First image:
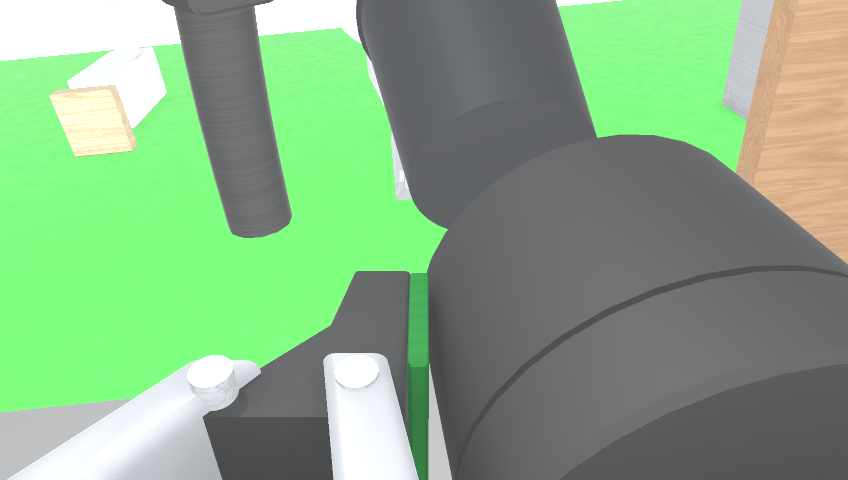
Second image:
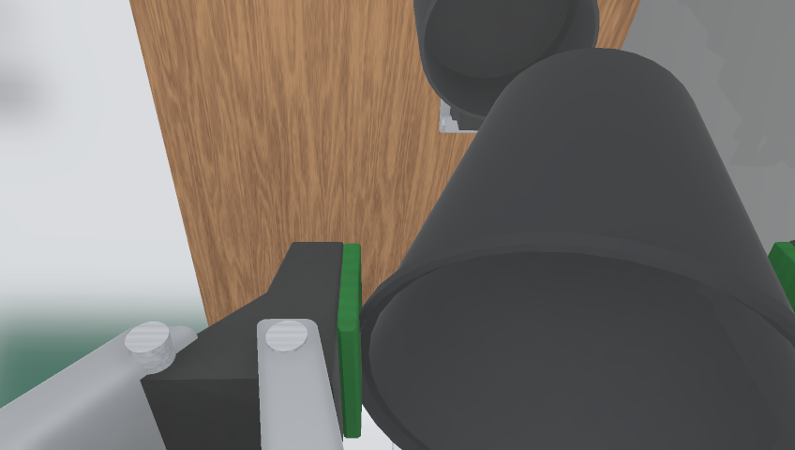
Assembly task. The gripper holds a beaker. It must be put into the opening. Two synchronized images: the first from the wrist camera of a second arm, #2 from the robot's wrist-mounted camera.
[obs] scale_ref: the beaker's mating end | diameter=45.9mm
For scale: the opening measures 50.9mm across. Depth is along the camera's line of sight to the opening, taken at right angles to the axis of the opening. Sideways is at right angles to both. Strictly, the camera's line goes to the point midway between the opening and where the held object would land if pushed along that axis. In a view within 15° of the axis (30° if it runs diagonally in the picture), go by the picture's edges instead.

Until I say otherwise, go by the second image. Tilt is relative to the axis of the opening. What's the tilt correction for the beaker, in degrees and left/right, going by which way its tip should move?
15° left
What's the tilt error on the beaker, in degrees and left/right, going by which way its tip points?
15° right
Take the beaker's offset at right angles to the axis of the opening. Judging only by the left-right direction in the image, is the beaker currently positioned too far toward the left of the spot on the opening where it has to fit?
No
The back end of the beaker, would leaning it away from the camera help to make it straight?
Yes
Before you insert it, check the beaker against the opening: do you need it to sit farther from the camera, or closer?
Closer
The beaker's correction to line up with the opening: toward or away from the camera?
Toward
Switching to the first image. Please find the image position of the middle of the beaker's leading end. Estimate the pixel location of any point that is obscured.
(503, 174)
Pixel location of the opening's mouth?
(589, 293)
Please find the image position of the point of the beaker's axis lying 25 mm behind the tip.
(483, 106)
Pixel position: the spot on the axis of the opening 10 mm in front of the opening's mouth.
(568, 256)
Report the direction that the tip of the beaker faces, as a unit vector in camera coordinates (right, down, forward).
[0.13, 0.79, -0.60]
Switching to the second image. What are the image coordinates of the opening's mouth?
(508, 42)
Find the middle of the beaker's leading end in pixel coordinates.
(586, 146)
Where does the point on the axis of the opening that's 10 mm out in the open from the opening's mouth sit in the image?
(514, 57)
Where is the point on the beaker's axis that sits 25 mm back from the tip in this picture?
(580, 213)
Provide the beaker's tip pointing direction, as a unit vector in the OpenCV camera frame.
[0.29, -0.62, 0.73]
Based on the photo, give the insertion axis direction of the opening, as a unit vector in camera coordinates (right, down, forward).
[-0.03, -0.66, 0.75]
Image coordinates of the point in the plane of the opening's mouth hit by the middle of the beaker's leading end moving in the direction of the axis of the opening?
(534, 45)
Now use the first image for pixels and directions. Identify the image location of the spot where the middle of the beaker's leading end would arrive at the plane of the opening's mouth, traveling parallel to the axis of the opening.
(586, 330)
